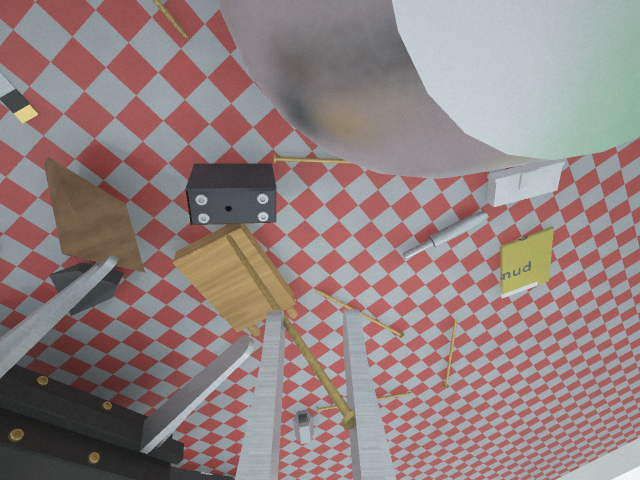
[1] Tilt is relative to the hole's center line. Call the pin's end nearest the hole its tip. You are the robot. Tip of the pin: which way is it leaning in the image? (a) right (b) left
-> b

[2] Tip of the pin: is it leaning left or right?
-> Left.
